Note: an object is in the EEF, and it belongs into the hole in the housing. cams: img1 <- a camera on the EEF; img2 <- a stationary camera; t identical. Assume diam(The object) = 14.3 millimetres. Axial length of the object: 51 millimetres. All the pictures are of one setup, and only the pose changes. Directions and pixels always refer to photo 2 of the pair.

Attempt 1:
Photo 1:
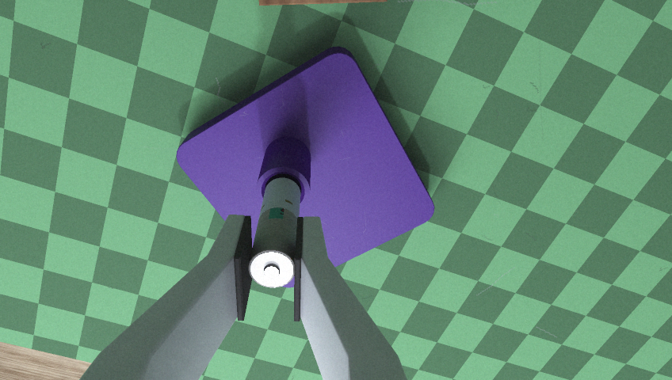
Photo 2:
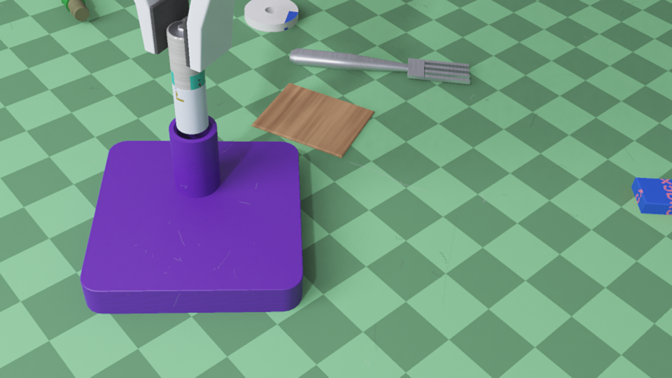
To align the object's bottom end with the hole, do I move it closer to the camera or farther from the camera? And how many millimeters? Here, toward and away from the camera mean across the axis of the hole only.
0 mm

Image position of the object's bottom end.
(192, 124)

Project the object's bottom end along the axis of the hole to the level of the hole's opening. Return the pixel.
(192, 127)

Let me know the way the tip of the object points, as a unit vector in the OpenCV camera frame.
[-0.06, 0.72, 0.69]

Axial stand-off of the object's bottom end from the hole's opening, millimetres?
2 mm

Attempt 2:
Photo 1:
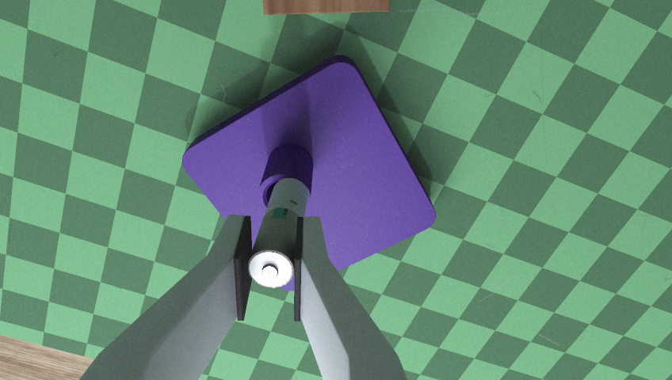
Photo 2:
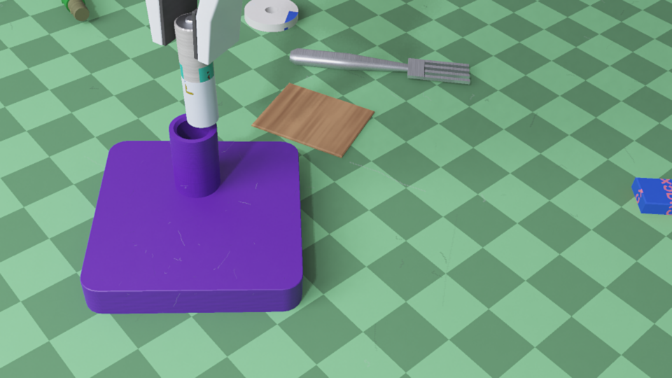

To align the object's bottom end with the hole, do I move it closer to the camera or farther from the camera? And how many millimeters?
1 mm closer

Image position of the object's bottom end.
(203, 118)

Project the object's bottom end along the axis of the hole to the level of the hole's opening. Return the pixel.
(203, 124)

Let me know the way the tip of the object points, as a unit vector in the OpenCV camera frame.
[-0.02, 0.74, 0.68]

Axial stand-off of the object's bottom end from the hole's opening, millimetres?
4 mm
